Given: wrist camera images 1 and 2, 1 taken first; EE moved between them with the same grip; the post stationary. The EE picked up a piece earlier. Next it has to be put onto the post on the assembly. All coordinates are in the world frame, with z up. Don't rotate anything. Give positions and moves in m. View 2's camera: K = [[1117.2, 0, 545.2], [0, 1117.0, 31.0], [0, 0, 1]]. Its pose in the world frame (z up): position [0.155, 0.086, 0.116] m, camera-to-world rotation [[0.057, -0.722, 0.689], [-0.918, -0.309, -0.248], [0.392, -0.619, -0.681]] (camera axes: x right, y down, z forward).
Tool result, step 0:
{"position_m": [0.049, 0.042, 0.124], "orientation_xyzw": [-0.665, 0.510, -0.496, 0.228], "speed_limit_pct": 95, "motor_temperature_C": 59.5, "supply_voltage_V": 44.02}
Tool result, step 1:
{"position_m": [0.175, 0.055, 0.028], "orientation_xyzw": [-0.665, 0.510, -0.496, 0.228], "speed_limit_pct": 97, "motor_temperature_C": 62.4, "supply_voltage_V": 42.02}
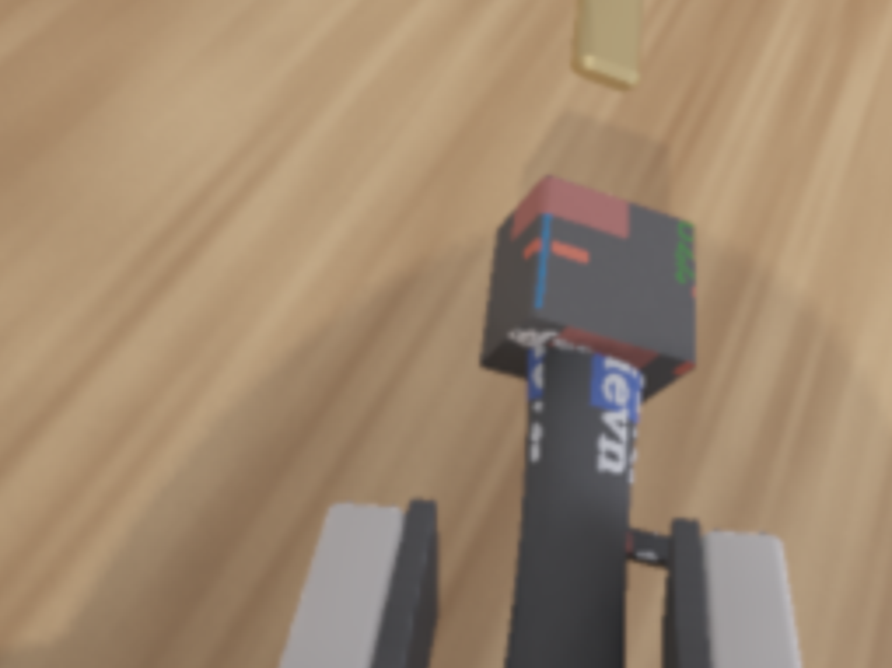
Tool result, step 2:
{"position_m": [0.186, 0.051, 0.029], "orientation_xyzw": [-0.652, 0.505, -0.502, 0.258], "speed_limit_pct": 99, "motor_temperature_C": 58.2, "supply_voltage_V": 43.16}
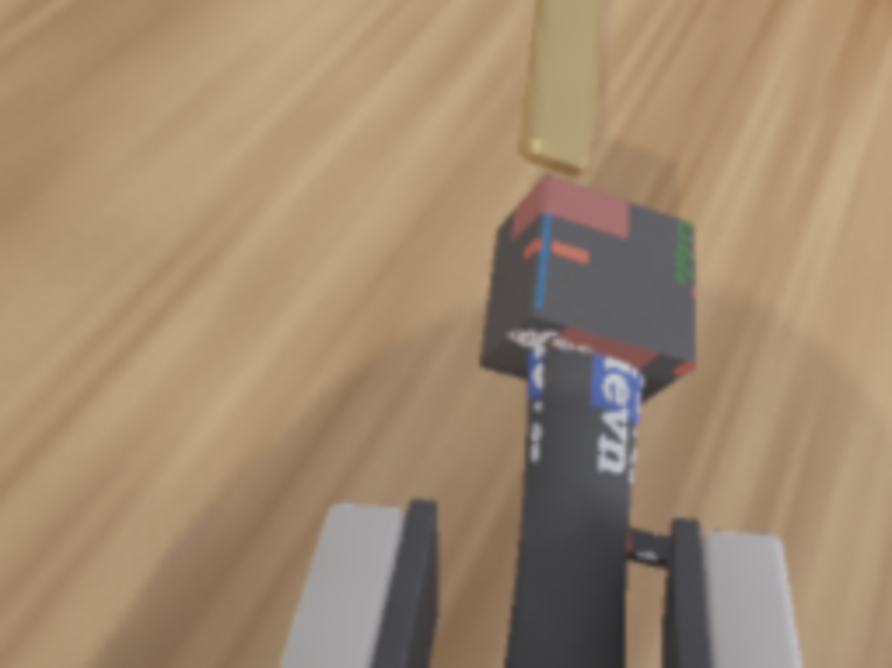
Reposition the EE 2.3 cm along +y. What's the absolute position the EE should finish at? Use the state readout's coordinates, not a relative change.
[0.186, 0.074, 0.029]
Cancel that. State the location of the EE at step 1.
[0.175, 0.055, 0.028]
